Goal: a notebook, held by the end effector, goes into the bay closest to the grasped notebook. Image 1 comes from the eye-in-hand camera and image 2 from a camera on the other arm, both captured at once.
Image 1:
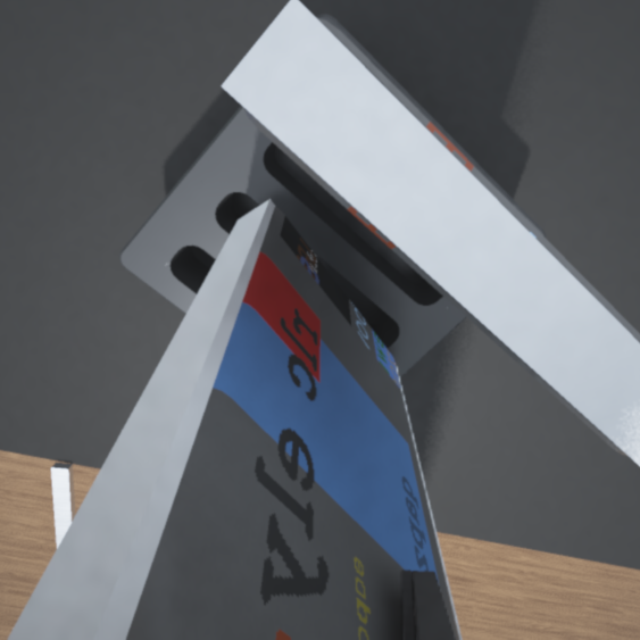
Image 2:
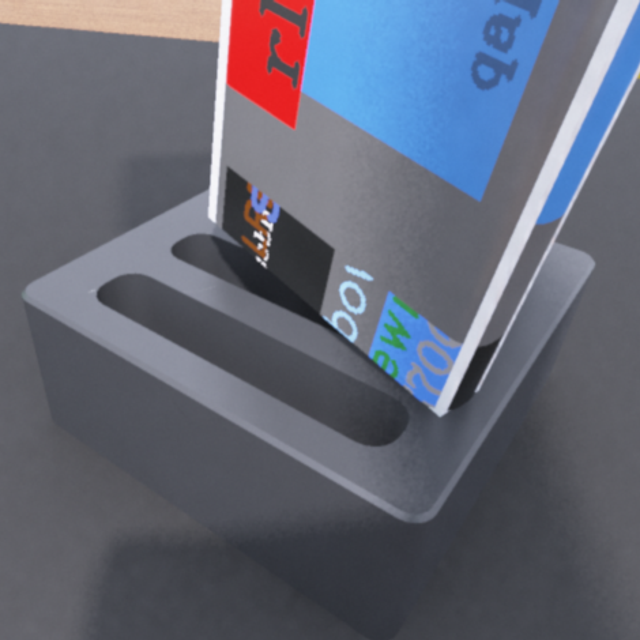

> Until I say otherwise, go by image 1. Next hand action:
Swing the notebook's tail end 5 degrees to the left and 4 degrees toward the viewer, pivoting on its leading end. Roll it 14 degrees anticlockwise, as seen from its tail end. Move the notebook 6.7 mm to the left and 6.0 mm toward the viewer. Then push it straight in.
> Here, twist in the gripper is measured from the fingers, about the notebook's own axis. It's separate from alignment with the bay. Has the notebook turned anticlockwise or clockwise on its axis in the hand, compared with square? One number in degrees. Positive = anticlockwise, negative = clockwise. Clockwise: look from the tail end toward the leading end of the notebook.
31
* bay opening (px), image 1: (311, 276)
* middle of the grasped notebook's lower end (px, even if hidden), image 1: (324, 299)
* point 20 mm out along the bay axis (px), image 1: (305, 298)
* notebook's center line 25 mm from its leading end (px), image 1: (324, 337)
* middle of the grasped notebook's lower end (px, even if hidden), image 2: (330, 295)
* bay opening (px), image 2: (303, 294)
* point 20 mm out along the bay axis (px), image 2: (309, 227)
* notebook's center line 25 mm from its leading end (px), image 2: (350, 209)
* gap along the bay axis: 4.9 mm
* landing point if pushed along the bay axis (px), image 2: (328, 311)
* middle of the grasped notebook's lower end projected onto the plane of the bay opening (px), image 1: (325, 294)
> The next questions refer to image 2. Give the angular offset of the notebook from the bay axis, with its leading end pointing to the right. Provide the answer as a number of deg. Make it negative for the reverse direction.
-5
